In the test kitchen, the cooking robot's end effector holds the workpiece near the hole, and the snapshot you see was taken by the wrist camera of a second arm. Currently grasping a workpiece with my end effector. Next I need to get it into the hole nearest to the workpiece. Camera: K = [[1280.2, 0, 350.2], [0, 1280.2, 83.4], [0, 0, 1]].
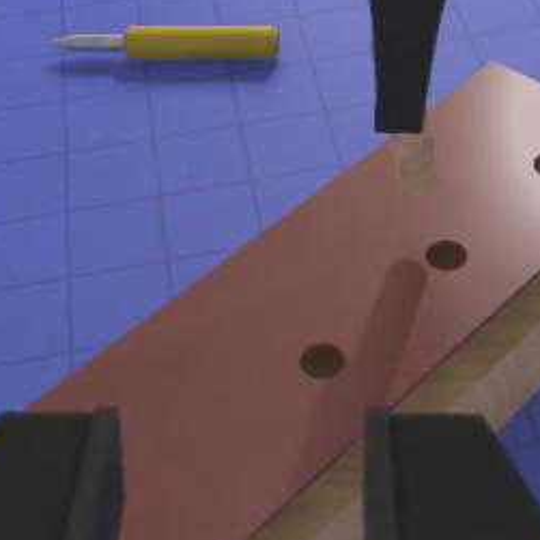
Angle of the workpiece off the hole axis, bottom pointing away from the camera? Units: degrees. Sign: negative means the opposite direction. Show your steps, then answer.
If it were straight, the workpiece would be seen about 48° from end-on
It's seen about 45° from end-on
Its rear end leans 48 - 45 = 3° nearer to the camera, so its bottom points further from the camera
=> 3

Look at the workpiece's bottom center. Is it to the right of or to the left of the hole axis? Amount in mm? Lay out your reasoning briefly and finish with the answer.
Bottom at (419, 182), hole at (446, 255)
Gap along the axis ≈ 11.9 mm
Pushed straight in, it lands at (420, 221)
Its miss has a component of 25.1 px to the left
Scale that way ≈ 4.41 px/mm
Offset = 25.1 / 4.41 = 5.7 mm
=> left, 5.7 mm

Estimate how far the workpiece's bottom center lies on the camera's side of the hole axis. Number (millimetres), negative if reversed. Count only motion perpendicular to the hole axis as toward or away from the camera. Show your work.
Bottom at (419, 182), hole at (446, 255)
Gap along the axis ≈ 11.9 mm
Pushed straight in, it lands at (420, 221)
Its miss has a component of 34.4 px further from the camera
Scale that way ≈ 3.11 px/mm
Offset = 34.4 / 3.11 = 11.1 mm
=> -11.1

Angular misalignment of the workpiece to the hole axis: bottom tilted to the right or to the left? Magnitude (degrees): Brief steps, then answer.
Bottom at (419, 182)
10 mm back along its center line: (413, 151)
If it were straight, that would be at (419, 149)
The difference has a component of 5.4 px to the left
At about 4.54 px/mm, that's 5.4 / 4.54 = 1.2 mm
Its rear end leans asin(1.2 / 10) = 7° that way, so its bottom points to the right
=> right, 7 deg
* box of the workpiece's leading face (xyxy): [403, 171, 436, 194]
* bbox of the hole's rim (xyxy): [425, 240, 467, 270]
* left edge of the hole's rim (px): (425, 255)
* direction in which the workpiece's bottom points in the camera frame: [0.17, 0.75, 0.64]
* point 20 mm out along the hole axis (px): (446, 189)
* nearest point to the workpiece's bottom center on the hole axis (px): (446, 216)
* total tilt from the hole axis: 8 deg
